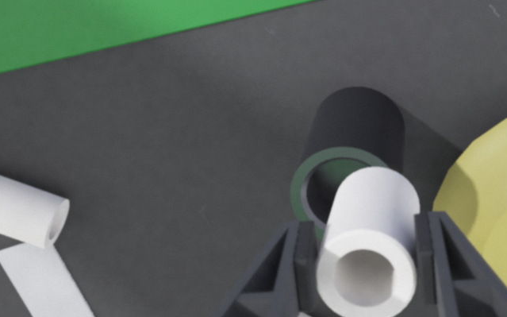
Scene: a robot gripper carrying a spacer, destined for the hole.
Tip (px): x=377, y=206
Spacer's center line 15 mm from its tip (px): x=371, y=239
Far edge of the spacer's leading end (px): x=370, y=244
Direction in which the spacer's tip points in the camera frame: [0.12, -0.26, 0.96]
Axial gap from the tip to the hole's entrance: 37.4 mm
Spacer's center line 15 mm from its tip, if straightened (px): x=372, y=247
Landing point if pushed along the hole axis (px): x=385, y=132

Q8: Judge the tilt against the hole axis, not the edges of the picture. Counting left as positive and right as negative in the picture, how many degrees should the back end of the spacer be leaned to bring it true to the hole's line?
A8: -2°

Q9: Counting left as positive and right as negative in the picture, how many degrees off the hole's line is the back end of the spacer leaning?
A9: 2°

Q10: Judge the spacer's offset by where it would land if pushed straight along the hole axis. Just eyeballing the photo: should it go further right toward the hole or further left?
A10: It should go further left.

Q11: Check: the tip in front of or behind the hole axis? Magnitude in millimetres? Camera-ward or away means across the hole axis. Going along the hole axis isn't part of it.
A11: 20.1 mm in front

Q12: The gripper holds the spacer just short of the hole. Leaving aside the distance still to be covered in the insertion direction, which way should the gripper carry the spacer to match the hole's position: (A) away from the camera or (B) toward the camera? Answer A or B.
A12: A

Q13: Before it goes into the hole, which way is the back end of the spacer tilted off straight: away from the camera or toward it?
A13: The back end is tilted 5° toward the camera.

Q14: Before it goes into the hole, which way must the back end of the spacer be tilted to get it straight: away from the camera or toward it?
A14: The back end must be tilted 5° away from the camera.
